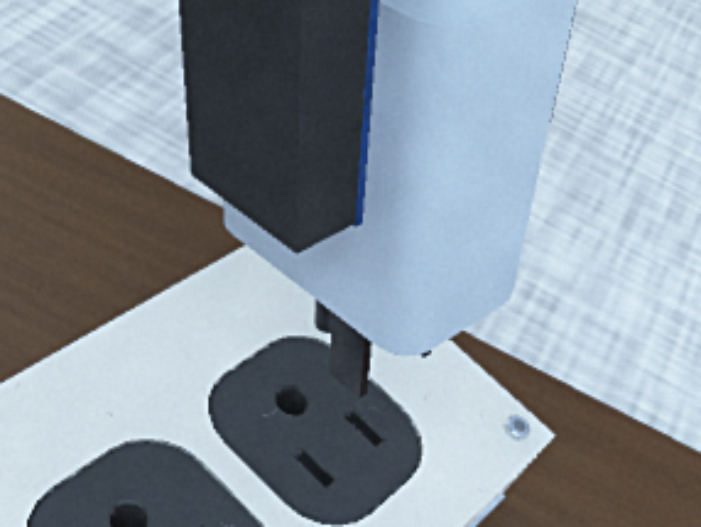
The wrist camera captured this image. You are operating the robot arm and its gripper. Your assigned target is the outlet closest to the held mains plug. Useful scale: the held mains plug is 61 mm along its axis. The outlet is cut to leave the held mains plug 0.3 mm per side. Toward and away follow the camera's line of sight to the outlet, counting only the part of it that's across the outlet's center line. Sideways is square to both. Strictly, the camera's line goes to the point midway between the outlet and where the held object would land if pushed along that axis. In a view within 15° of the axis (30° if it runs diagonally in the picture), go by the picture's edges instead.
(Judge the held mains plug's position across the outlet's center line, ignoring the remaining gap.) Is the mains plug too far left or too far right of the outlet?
left
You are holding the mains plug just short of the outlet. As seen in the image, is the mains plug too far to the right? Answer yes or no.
No
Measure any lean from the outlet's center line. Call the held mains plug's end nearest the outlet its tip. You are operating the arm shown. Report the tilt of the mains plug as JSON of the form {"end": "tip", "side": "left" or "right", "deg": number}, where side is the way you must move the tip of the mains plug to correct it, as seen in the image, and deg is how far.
{"end": "tip", "side": "left", "deg": 18}
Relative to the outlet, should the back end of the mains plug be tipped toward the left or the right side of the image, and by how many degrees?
Toward the right side, 18 degrees
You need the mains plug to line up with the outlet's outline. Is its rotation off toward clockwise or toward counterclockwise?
It's off toward clockwise.
